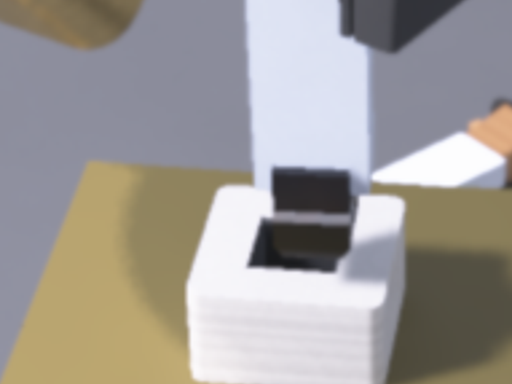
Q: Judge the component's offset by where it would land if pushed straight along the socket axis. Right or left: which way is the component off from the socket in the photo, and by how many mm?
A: Right, 1.9 mm

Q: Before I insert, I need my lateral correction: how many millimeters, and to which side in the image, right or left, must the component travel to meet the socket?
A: 1.9 mm, left

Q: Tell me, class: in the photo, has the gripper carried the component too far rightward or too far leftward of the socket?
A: It has carried it too far rightward.

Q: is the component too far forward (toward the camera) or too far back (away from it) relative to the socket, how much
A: too far forward, 6.4 mm

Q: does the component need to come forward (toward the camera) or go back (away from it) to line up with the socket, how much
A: back, 6.4 mm
